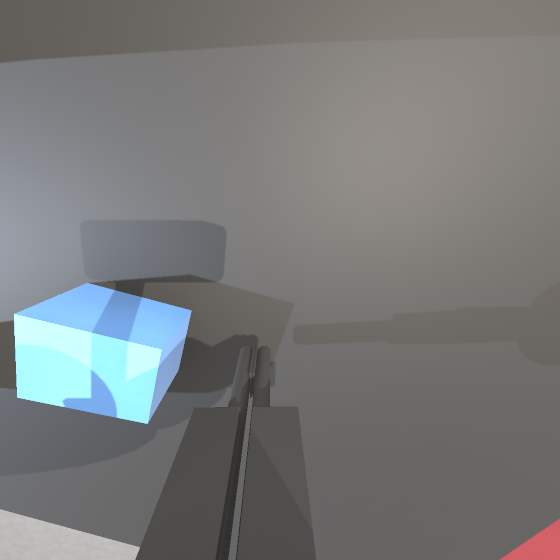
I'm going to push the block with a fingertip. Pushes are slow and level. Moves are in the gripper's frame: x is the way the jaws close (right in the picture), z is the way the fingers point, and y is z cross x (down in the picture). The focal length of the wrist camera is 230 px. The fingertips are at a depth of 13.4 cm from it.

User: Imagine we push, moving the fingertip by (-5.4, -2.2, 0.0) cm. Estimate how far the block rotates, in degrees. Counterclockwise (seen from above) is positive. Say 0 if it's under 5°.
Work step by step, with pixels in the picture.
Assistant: The push goes from (255, 356) to (154, 322).
In the picture, it goes mostly left.
The center of mass is at (115, 348).
The push's line passes above the center of mass.
Pushing left, above the center of mass, turns it counterclockwise.
Answer: 22

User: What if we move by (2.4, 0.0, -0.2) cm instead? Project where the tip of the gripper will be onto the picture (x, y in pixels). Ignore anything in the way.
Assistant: (297, 357)

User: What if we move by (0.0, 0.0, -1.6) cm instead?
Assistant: (253, 375)
